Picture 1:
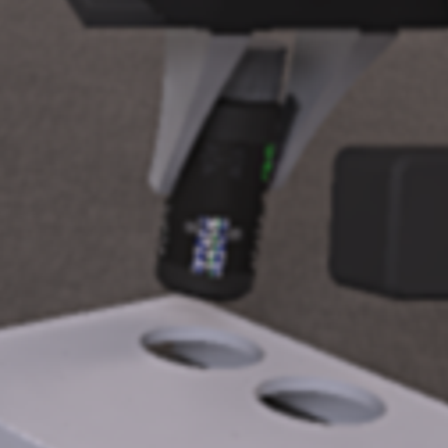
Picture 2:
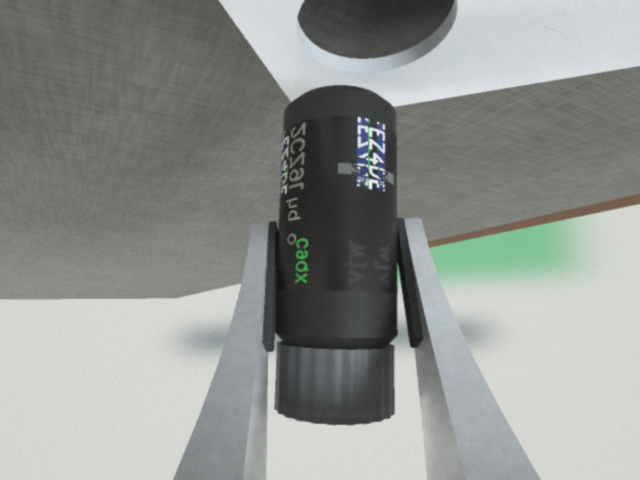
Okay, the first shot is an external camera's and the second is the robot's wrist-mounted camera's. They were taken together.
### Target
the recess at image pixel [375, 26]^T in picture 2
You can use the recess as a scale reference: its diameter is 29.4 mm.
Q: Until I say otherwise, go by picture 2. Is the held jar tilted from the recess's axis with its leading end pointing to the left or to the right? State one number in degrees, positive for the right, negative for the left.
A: 3
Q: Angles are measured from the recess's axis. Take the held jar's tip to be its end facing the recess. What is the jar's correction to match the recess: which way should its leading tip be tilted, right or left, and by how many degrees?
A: Left, 3 degrees
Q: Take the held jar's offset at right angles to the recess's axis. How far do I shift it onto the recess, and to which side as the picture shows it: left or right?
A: 7.8 mm to the right
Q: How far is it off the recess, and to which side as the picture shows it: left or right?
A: 7.8 mm to the left
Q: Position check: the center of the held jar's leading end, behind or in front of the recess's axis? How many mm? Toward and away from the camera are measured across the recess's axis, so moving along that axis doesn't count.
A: 12.8 mm behind
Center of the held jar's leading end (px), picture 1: (202, 289)
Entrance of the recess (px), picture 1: (202, 347)
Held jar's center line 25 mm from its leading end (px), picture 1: (217, 188)
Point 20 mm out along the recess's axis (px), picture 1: (211, 266)
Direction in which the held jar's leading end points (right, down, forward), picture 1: [-0.12, 0.96, 0.23]
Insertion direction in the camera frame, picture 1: [-0.08, 0.96, 0.27]
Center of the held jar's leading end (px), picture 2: (339, 110)
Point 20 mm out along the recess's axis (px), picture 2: (380, 126)
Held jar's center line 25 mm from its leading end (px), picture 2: (337, 223)
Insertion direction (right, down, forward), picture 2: [-0.03, -0.98, 0.18]
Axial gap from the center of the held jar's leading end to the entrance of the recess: 9.4 mm
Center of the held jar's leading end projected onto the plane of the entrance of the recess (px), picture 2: (338, 70)
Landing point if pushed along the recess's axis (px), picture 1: (198, 326)
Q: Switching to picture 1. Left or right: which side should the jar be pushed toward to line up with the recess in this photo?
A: right
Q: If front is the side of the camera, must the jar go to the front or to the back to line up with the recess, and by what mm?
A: To the front, 15.0 mm.
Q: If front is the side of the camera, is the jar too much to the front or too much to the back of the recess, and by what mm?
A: Too much to the back, 15.0 mm.
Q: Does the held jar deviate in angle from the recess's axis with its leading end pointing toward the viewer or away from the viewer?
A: Toward
